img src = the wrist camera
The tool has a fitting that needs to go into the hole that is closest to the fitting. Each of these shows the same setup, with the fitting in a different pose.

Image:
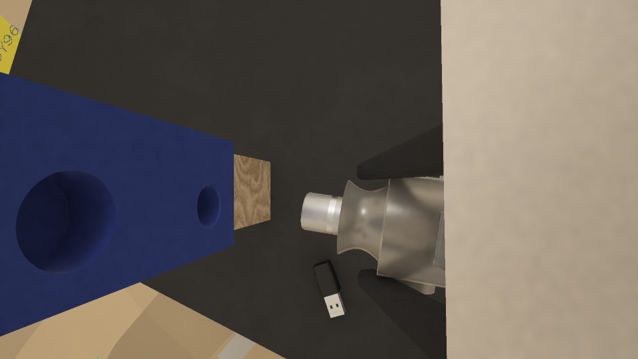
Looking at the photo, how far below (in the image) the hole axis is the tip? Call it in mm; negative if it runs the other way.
+1
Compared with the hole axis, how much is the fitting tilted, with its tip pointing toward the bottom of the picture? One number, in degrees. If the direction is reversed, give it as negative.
-8
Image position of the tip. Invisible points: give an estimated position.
(305, 210)

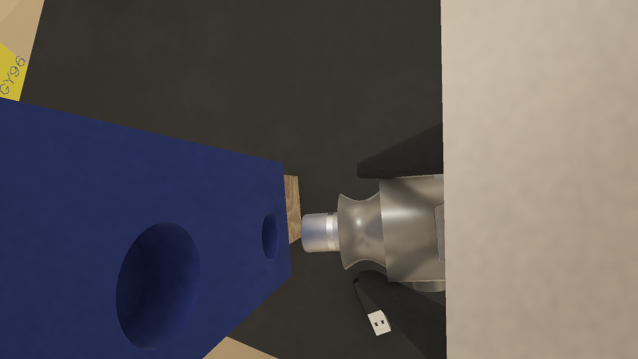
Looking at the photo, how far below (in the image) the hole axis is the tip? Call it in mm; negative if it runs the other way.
0
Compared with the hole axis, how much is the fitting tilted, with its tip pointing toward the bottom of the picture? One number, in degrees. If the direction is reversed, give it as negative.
0
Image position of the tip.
(305, 233)

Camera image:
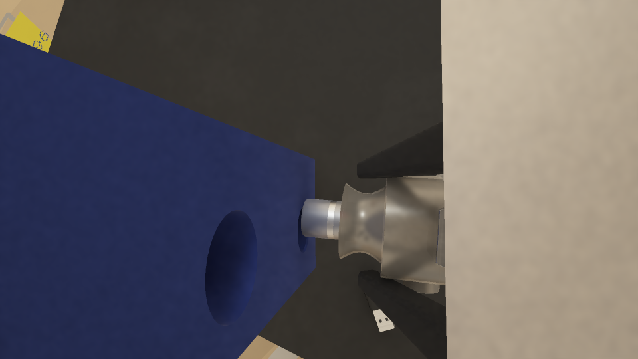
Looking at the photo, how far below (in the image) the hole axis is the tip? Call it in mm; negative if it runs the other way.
-3
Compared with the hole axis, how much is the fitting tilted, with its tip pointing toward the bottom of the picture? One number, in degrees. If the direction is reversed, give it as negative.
-4
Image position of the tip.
(305, 217)

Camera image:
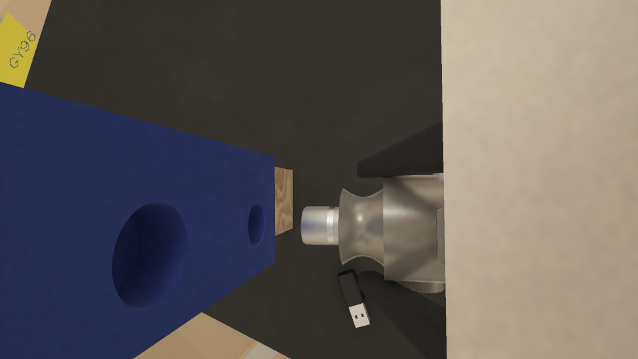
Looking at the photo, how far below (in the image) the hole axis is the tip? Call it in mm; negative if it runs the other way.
0
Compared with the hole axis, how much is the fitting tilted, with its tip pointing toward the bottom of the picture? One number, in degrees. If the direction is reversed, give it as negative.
0
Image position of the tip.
(305, 225)

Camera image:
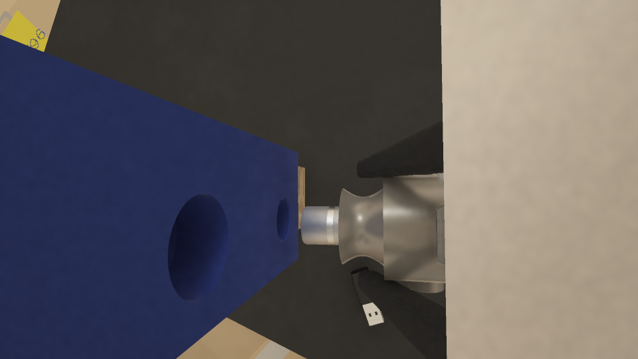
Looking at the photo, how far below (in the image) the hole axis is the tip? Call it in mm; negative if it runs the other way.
+1
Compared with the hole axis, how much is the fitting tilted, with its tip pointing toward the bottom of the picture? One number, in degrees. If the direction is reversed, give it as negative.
0
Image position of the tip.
(305, 224)

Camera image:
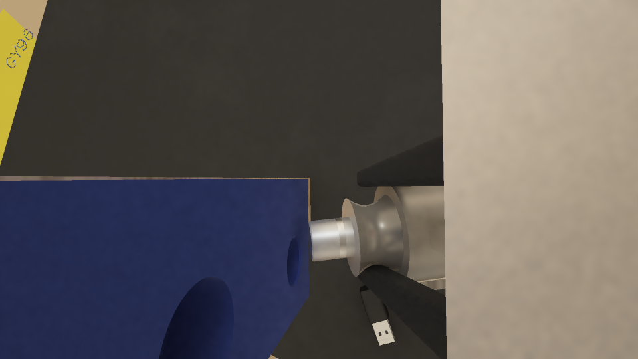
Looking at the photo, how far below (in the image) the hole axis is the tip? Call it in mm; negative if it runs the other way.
-5
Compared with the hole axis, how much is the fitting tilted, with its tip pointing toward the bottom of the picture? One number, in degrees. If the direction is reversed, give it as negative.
+9
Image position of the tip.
(309, 241)
